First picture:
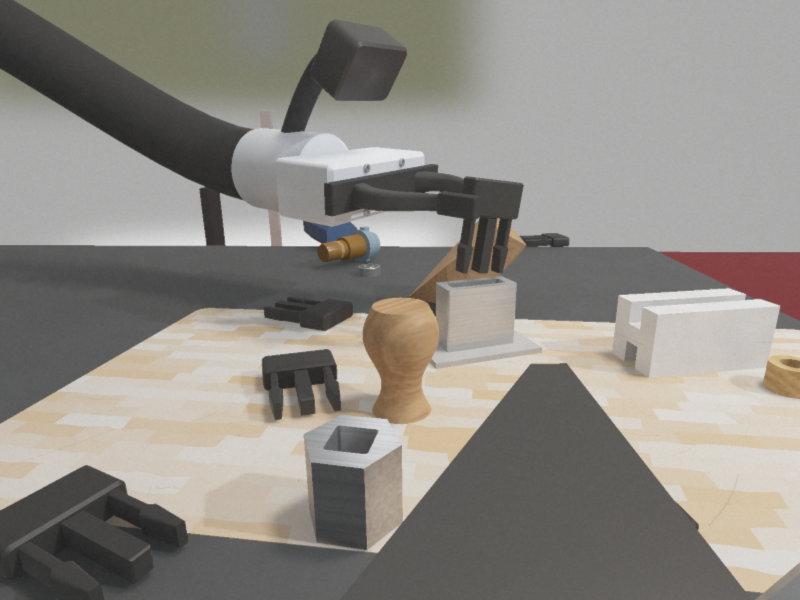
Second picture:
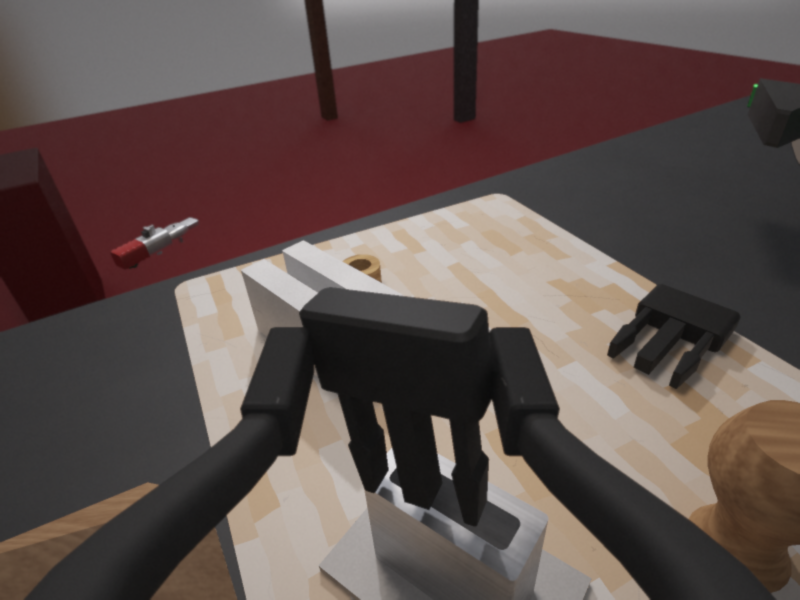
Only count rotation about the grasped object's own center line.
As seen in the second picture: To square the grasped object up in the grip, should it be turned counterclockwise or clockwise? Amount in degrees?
26.7° counterclockwise

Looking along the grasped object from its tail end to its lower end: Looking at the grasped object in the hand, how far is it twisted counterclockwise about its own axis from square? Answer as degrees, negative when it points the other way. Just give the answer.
-26.7

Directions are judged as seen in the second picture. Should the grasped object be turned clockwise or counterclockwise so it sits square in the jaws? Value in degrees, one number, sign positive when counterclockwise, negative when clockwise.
26.7

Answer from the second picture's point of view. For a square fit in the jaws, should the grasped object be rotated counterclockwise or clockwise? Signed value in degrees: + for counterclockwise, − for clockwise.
26.7
